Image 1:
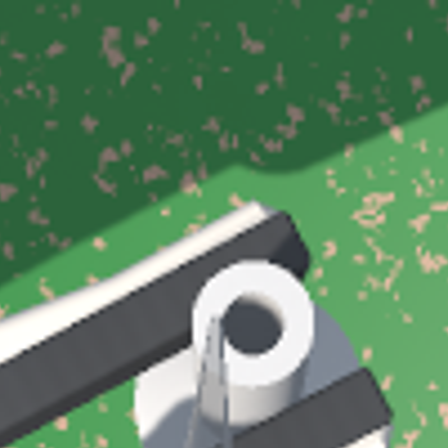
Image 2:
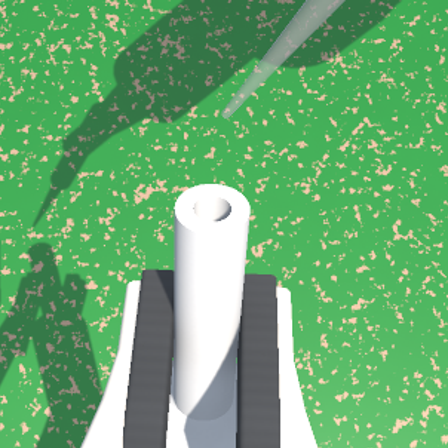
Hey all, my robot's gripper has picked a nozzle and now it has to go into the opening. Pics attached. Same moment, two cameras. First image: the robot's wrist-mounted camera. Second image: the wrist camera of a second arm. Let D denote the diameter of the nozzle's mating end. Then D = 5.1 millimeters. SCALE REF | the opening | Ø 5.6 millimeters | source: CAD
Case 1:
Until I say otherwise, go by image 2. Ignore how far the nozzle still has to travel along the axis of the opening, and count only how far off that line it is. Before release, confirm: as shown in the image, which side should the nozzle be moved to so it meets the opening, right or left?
Left
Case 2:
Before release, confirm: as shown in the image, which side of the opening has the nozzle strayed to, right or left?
Right
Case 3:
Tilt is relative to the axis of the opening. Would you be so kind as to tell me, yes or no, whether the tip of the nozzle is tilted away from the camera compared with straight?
Yes
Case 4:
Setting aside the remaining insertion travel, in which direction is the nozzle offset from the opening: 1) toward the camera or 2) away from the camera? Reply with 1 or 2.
1
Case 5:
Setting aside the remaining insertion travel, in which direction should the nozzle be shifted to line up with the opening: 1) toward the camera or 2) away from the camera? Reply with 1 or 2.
2
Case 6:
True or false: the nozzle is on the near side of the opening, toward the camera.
True
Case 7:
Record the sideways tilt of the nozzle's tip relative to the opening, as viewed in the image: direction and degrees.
Left, 26°
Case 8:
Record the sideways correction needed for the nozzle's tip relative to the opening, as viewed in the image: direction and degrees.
Right, 26°
